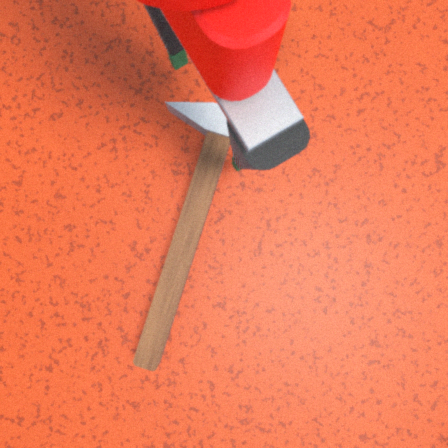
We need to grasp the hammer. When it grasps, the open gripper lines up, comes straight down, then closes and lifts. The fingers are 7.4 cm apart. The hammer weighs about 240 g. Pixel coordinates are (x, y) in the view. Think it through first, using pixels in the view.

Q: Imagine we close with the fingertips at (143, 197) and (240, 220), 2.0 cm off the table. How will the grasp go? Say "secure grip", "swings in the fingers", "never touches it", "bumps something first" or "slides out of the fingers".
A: Way in: clear.
Between the pads: nothing. They close 0.5 cm short of it.
Answer: never touches it
